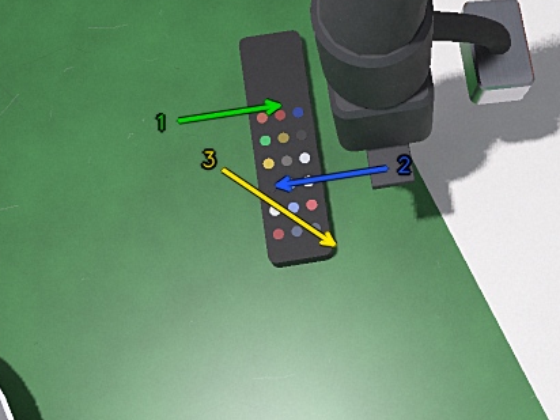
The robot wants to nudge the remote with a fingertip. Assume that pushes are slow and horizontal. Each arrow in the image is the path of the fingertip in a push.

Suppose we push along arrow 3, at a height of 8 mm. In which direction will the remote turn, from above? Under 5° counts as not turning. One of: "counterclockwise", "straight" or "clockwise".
counterclockwise
